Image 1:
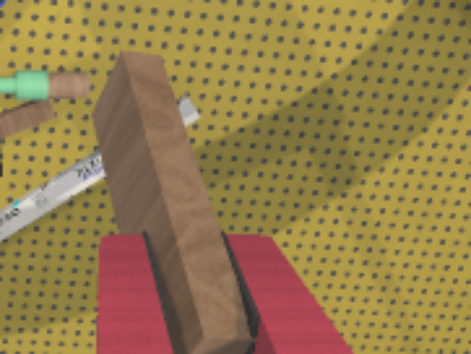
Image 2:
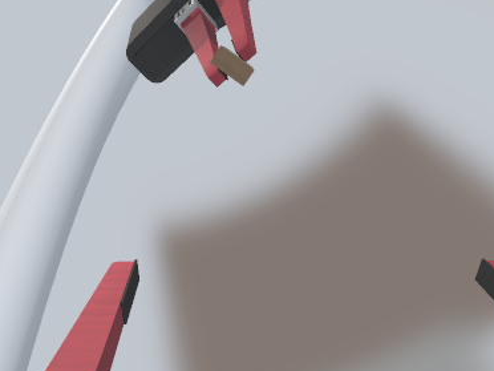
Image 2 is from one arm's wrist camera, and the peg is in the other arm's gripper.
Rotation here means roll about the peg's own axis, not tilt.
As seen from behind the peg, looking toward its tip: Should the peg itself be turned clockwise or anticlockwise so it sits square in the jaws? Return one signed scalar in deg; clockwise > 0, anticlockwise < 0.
-16
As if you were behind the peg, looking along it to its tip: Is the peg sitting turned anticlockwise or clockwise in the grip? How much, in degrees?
16° clockwise
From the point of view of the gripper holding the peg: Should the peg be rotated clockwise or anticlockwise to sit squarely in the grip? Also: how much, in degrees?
16° anticlockwise
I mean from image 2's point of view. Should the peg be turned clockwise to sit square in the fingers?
Yes
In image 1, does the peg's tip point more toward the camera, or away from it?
Away
